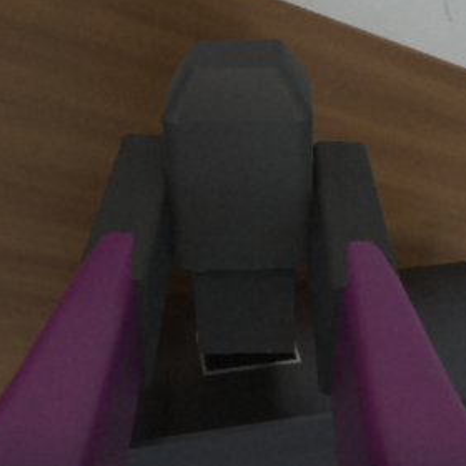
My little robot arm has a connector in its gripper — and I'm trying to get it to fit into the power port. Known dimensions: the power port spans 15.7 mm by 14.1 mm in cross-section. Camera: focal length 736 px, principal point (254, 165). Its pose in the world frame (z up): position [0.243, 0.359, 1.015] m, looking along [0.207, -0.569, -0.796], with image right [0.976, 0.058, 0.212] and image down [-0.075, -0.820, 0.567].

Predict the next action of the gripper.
Tilt the connector's tail end 5° to the right and 5° toward the viewer, pivoting on its leading end. Turn it 13° anticlockwise, as seen from its tail end. Move the connector 4.2 mm away from the viewer. Then guide it straight in.
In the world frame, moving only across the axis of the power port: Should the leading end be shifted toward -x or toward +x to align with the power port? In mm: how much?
0.7 mm +x
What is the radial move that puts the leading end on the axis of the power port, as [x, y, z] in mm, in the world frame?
[0.7, 0.0, -4.2]
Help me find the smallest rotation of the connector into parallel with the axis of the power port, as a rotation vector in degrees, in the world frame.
[6, 0, -3]
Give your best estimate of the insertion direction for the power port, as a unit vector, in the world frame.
[0.00, -1.00, 0.00]
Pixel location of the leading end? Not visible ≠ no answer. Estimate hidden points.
(247, 325)
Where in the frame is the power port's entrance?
(244, 334)
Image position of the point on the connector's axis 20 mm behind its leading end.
(243, 225)
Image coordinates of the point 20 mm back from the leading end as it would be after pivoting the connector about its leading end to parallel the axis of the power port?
(254, 233)
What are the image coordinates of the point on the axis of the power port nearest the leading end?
(246, 306)
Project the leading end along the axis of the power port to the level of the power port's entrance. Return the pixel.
(245, 353)
